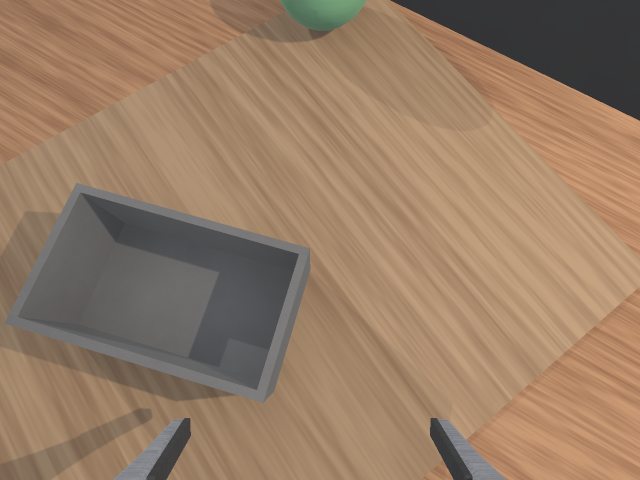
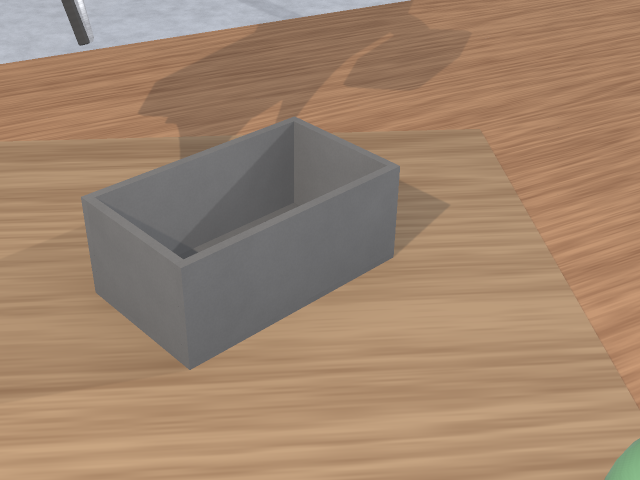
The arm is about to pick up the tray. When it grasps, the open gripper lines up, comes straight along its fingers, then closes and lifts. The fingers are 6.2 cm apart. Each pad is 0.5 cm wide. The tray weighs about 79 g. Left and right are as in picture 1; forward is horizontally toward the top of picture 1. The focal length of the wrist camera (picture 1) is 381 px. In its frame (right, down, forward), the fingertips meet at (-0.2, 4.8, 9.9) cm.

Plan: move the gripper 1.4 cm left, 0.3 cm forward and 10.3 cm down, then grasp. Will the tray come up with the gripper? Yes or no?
No

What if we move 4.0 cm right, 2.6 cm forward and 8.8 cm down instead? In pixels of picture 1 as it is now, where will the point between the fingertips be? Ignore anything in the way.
(390, 336)

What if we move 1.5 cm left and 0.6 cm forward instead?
(254, 400)

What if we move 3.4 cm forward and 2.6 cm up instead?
(312, 279)
